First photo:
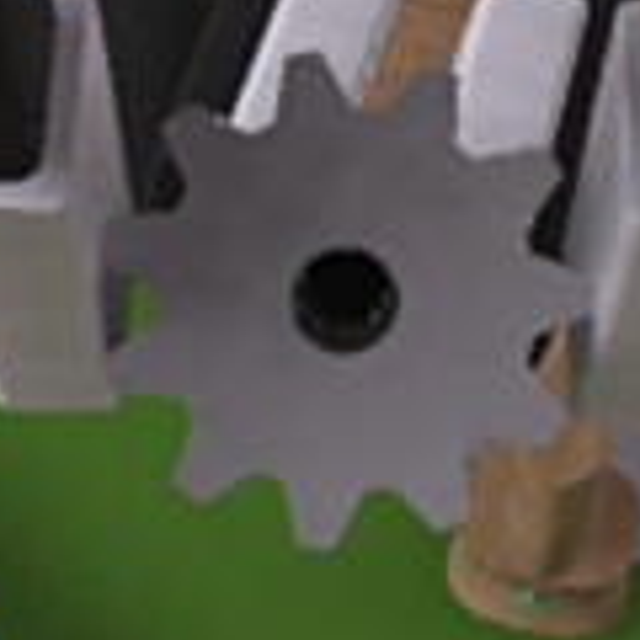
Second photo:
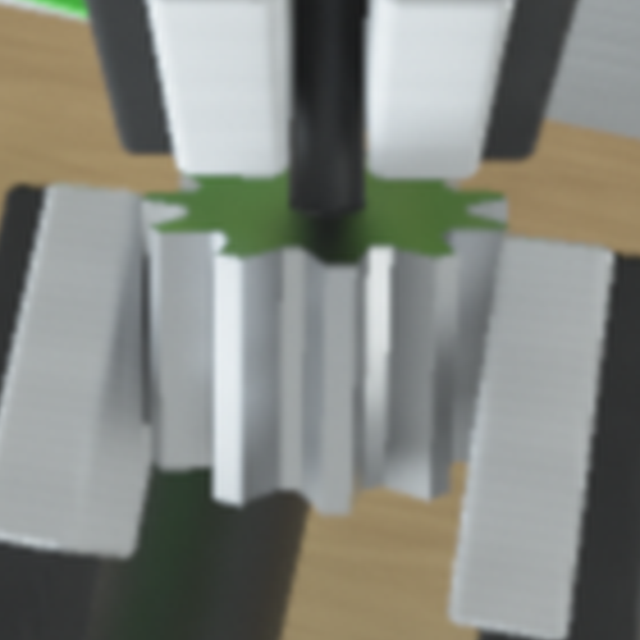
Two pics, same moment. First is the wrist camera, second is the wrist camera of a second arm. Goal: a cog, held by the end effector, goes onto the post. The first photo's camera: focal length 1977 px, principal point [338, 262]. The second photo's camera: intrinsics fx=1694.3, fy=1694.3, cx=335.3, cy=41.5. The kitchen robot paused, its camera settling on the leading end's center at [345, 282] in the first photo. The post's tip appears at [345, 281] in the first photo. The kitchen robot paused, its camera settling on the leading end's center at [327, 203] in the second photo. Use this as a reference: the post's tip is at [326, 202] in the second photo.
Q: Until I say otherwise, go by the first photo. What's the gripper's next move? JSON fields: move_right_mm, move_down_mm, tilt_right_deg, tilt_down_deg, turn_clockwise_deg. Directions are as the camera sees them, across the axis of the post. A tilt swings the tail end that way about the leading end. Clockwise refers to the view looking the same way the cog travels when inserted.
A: {"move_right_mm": 0.0, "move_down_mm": -0.1, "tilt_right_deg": 0, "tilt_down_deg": 0, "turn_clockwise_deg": 0}
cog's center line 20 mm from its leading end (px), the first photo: [345, 298]
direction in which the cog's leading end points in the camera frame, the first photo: [0.01, -0.05, 1.00]
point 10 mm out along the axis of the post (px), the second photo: [325, 300]
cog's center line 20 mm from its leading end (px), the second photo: [323, 397]
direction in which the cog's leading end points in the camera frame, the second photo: [0.02, -0.98, -0.21]
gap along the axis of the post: 0 mm
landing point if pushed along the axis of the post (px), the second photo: [327, 202]
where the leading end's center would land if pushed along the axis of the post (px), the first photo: [345, 282]
